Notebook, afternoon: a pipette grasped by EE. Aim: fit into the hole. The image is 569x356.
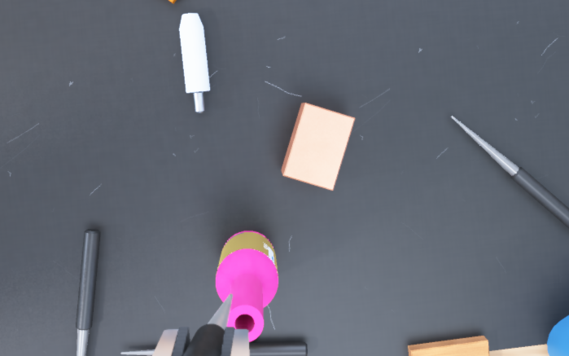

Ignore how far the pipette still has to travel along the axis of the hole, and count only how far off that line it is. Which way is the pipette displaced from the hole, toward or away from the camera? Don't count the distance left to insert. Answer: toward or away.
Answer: toward
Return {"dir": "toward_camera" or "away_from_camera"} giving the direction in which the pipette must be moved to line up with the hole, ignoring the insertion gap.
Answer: {"dir": "away_from_camera"}
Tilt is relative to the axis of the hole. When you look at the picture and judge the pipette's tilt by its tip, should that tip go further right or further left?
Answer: The tip should go further left.
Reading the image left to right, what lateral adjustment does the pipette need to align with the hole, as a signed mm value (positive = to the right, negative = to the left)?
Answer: +5.4 mm
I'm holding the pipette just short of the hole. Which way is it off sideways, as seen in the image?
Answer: Left.
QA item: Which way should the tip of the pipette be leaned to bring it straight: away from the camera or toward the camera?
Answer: The tip should be leaned 3° toward the camera.
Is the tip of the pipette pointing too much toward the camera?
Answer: No
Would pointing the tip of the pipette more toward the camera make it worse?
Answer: No
